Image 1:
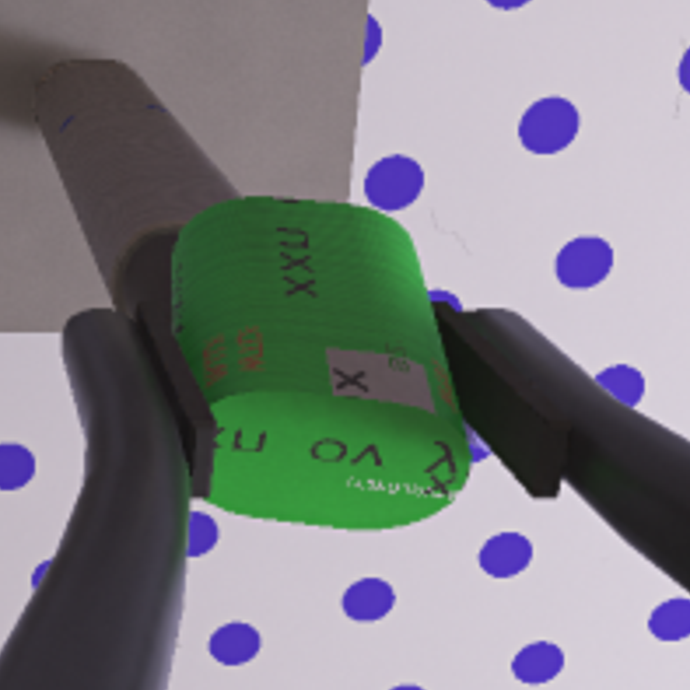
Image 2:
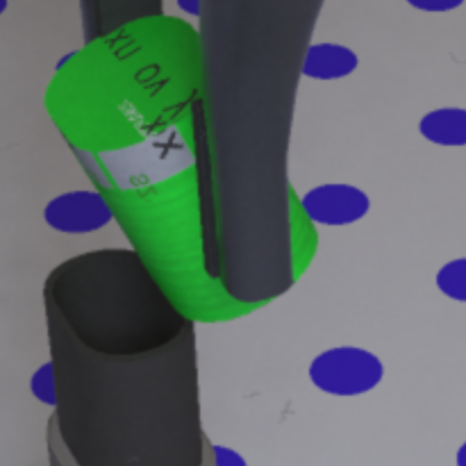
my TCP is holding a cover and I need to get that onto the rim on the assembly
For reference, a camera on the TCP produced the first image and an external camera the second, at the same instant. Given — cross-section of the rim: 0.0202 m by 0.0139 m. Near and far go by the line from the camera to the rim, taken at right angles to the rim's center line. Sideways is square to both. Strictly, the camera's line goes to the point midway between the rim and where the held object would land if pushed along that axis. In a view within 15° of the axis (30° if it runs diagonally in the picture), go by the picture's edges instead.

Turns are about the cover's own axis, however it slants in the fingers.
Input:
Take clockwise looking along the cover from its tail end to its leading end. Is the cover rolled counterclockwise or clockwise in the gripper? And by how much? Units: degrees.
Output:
2 deg counterclockwise
